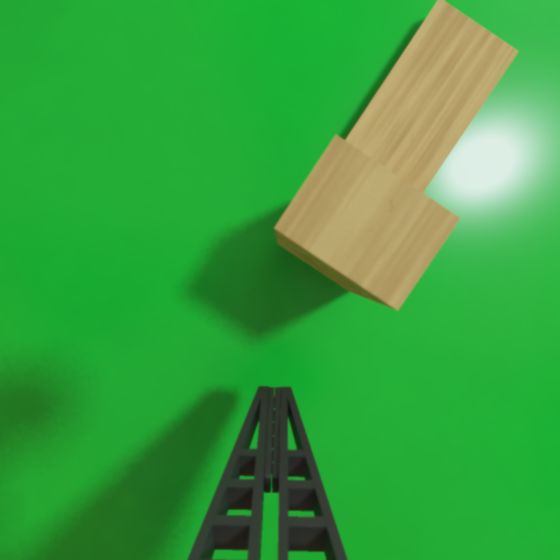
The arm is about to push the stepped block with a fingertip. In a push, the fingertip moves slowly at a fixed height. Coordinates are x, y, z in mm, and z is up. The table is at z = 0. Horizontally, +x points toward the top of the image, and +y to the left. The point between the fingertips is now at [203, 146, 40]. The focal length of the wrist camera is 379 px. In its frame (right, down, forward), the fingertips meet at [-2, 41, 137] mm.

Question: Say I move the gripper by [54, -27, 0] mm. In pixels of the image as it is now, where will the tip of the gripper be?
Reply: [349, 245]

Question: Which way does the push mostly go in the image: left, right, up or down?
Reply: up

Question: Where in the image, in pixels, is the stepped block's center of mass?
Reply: [370, 191]

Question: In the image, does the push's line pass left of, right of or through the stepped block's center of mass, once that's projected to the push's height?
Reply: Through it

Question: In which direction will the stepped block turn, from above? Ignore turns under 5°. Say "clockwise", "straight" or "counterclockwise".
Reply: straight

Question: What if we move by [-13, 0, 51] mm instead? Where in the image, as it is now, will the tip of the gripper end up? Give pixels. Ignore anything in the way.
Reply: [269, 523]

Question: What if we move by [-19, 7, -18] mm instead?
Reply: [259, 424]
